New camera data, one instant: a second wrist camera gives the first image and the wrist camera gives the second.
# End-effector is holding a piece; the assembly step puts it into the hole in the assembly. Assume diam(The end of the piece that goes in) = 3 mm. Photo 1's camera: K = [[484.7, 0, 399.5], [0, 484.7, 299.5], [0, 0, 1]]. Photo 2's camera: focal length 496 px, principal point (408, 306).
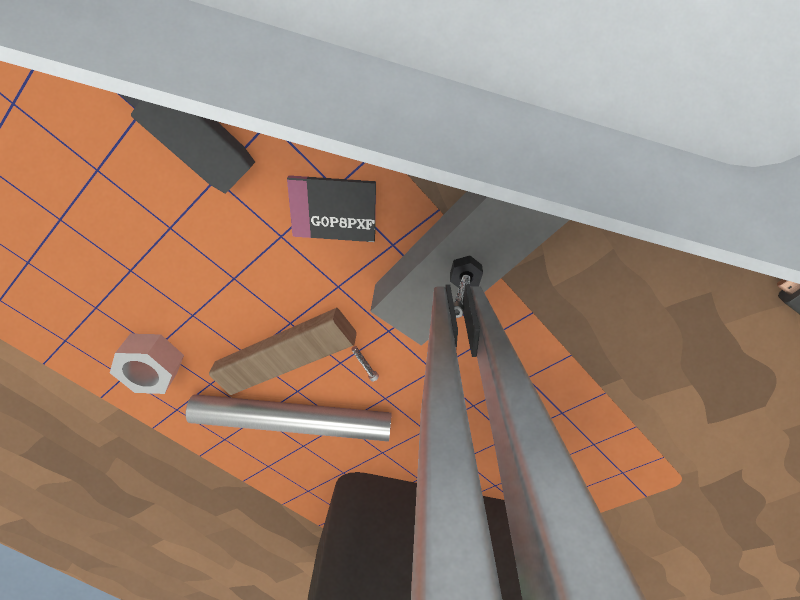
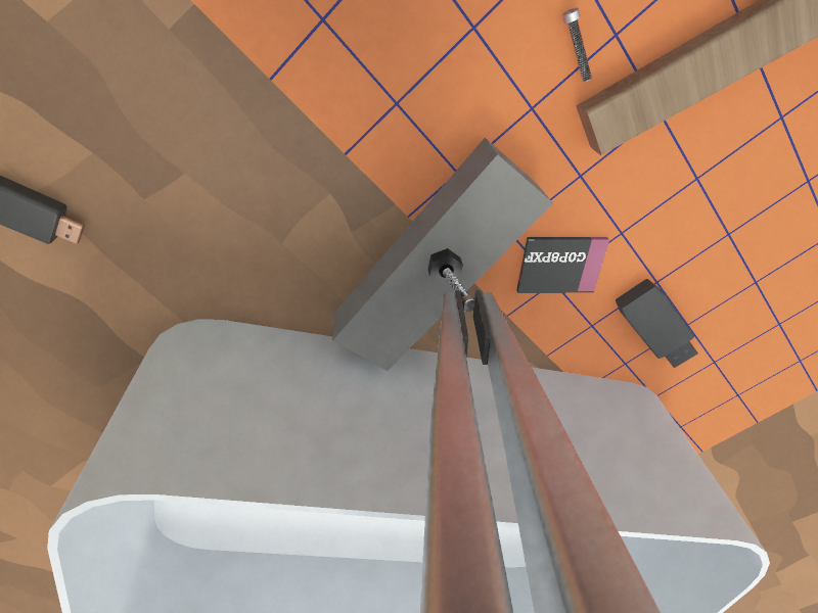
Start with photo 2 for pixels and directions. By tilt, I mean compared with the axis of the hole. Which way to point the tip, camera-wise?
Away from the camera.

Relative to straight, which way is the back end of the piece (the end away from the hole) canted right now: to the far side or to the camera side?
Far side

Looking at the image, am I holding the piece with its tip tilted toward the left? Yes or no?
Yes

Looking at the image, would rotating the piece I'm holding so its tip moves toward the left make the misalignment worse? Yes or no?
Yes

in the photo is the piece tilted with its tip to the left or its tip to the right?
left
